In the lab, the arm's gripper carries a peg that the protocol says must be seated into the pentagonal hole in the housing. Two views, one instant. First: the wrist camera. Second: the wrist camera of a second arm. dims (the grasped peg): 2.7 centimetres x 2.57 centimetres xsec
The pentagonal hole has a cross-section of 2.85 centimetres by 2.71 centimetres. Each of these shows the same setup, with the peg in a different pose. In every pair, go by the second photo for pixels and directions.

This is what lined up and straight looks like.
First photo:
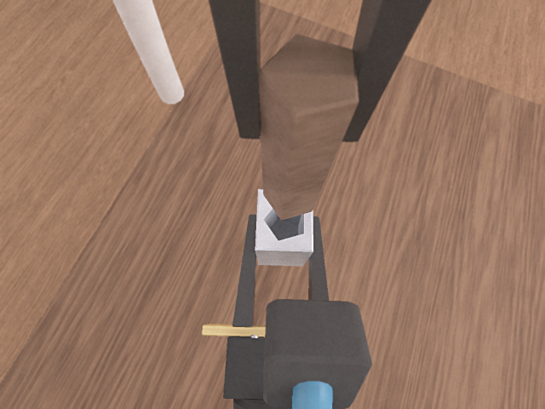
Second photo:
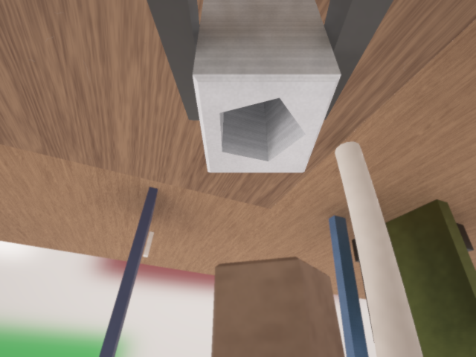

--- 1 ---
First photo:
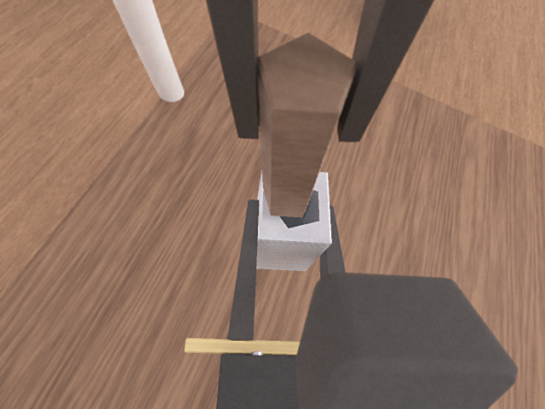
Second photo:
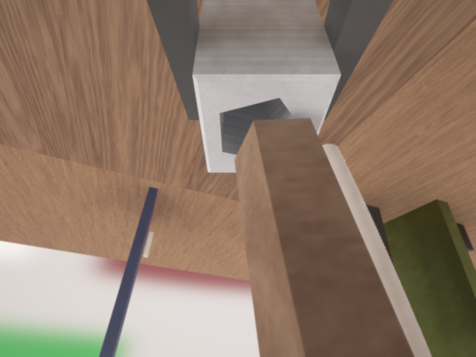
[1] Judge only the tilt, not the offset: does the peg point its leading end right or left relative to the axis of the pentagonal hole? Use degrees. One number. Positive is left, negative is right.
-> 6
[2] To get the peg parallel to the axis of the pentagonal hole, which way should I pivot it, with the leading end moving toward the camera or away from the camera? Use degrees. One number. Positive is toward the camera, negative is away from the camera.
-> 5
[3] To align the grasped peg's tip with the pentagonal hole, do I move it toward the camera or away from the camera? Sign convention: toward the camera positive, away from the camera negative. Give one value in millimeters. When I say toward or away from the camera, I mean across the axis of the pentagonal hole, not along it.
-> 4
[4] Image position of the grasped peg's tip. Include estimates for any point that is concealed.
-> (275, 146)
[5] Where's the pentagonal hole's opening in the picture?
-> (258, 134)
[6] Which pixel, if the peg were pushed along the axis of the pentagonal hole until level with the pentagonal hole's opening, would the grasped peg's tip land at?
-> (275, 140)

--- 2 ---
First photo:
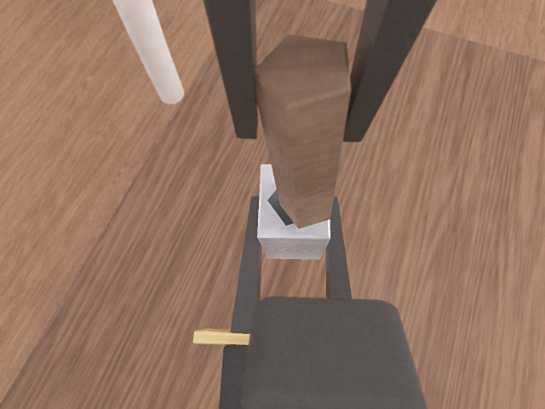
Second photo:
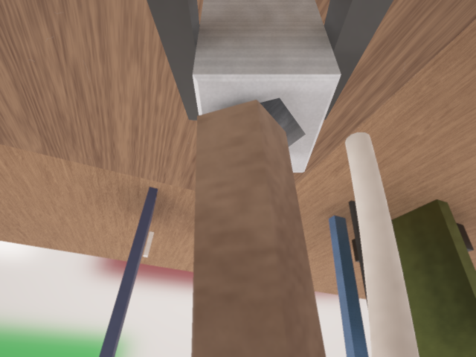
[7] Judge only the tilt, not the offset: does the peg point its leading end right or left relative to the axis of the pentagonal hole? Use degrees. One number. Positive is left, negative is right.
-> 3
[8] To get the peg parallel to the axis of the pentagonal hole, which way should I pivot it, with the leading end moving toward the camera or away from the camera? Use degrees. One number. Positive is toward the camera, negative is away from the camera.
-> -5
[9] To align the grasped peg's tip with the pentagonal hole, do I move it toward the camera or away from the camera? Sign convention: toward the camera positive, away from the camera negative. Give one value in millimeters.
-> -4
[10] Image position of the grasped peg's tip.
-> (238, 131)
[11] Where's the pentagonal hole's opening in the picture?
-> (258, 134)
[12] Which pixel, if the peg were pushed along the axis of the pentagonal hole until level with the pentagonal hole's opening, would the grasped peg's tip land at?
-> (238, 125)

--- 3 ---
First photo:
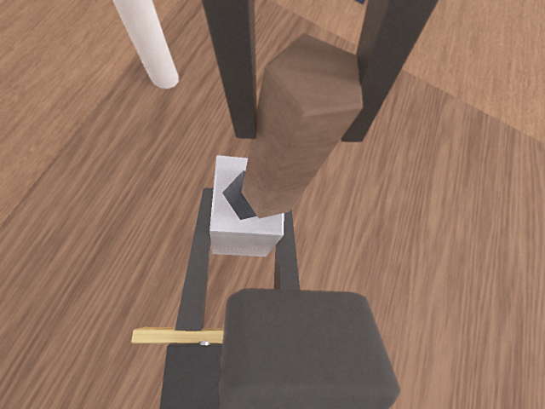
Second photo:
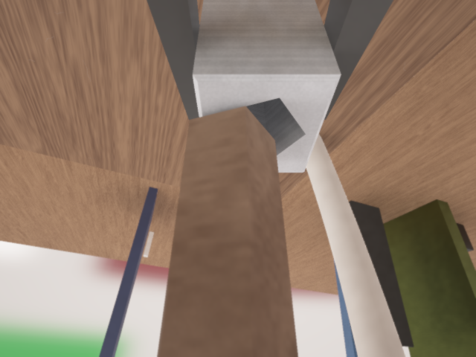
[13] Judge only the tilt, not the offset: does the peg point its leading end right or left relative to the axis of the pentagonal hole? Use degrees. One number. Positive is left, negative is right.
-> 0
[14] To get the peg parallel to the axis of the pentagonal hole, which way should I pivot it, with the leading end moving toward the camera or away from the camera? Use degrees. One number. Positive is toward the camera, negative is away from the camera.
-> 0
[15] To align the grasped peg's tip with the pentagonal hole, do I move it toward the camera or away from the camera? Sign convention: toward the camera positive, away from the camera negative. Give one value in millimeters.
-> -1
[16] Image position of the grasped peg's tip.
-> (229, 137)
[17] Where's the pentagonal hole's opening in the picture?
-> (258, 134)
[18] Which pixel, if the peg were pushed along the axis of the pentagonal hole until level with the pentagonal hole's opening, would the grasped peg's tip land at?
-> (230, 133)

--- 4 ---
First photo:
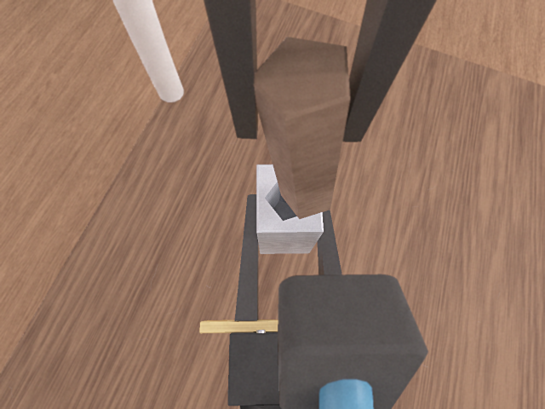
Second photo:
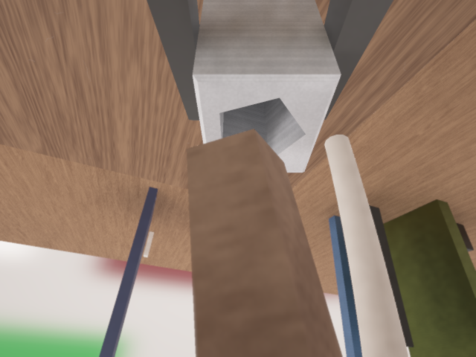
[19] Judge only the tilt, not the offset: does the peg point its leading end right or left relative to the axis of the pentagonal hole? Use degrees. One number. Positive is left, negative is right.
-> 8
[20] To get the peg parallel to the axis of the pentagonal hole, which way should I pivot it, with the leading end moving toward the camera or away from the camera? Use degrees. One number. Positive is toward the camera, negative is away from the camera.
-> 0
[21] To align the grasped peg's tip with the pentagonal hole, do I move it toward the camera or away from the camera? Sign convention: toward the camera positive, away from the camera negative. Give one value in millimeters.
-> -5
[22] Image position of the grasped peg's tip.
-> (232, 163)
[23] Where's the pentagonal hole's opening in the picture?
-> (258, 134)
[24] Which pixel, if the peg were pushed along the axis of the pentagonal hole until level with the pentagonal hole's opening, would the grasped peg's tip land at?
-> (233, 122)

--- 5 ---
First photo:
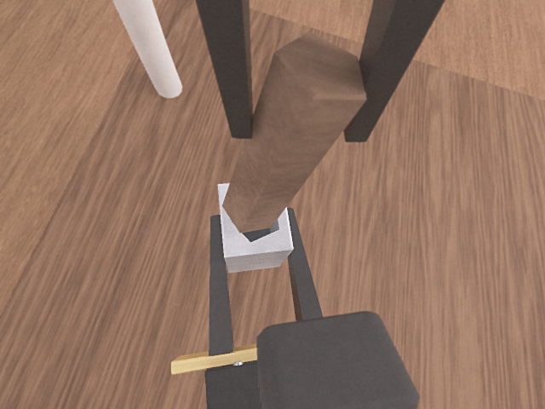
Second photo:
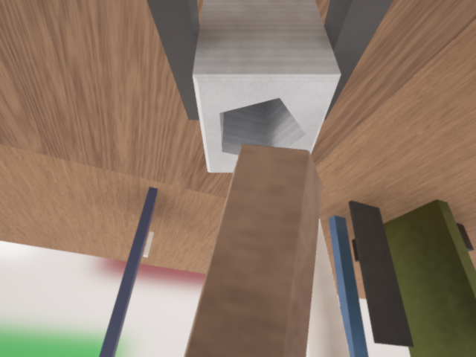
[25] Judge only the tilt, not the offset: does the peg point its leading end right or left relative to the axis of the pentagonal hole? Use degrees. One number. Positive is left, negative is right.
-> -14
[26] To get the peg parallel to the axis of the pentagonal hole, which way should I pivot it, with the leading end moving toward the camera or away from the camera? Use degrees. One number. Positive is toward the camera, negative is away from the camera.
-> -5
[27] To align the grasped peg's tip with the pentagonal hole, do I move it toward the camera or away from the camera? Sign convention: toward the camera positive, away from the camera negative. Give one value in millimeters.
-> 0
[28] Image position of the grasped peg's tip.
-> (276, 168)
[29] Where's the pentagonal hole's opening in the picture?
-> (258, 134)
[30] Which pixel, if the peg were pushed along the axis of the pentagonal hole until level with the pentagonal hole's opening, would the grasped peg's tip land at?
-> (272, 132)
